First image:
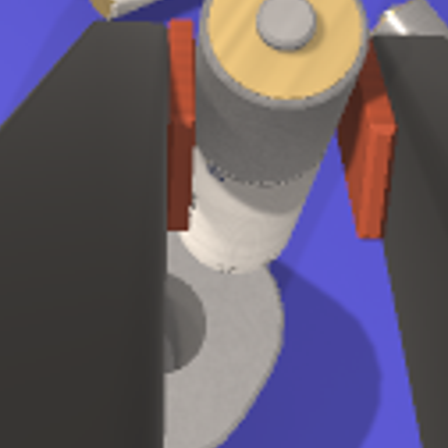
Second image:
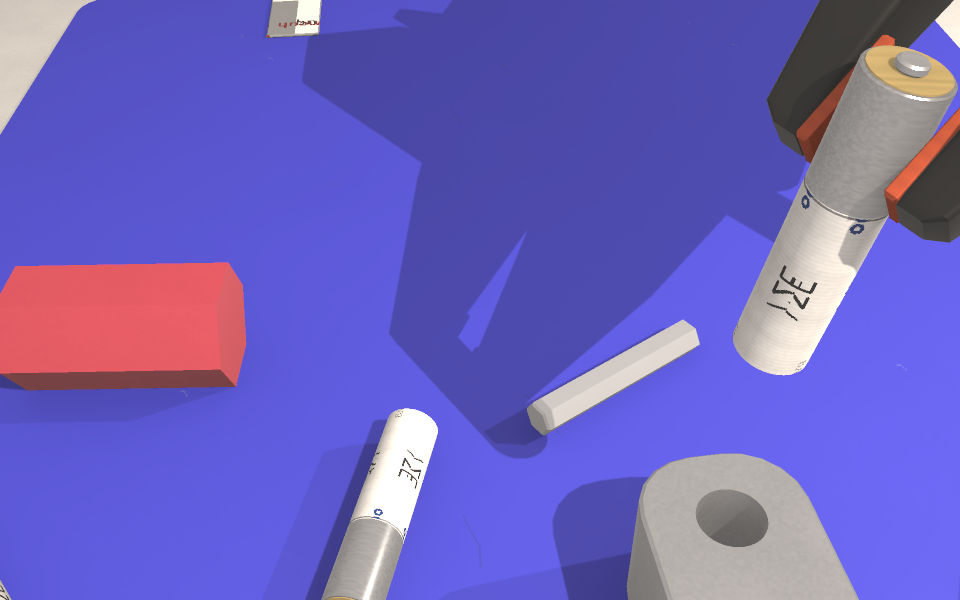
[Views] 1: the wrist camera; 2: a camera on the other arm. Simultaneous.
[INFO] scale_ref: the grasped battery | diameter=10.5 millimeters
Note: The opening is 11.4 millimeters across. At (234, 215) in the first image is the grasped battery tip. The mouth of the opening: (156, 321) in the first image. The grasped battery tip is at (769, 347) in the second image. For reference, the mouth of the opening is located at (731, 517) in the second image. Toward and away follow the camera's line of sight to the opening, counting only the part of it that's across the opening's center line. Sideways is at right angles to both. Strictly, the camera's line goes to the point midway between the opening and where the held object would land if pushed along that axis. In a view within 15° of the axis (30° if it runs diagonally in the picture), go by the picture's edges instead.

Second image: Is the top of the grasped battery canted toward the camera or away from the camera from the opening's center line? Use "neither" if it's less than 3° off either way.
neither

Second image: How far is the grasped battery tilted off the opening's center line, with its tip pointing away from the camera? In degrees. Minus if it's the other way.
+1

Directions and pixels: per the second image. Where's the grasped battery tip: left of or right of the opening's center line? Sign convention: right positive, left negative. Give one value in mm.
0

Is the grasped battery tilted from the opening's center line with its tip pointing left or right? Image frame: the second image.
left

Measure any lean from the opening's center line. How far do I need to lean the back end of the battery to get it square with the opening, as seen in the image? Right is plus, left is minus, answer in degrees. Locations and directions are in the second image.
-10°

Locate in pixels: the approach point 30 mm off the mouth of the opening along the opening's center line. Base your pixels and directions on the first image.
(214, 241)

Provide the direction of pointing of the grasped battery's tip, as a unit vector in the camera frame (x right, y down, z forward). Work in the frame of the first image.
[-0.04, 0.44, 0.90]

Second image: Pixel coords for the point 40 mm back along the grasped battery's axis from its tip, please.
(893, 101)

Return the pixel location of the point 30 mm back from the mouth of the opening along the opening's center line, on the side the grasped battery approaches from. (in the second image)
(763, 384)

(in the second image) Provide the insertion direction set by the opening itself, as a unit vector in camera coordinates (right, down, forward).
[0.01, 0.76, 0.64]

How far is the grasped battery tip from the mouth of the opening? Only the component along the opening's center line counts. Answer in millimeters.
37 mm

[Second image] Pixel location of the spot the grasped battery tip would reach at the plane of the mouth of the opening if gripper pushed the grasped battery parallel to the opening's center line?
(729, 517)

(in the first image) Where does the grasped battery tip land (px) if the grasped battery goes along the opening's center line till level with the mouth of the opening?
(158, 319)

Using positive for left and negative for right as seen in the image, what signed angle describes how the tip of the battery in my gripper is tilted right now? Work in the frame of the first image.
-9°

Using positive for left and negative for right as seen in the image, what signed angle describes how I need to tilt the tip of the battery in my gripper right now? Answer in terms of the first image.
9°
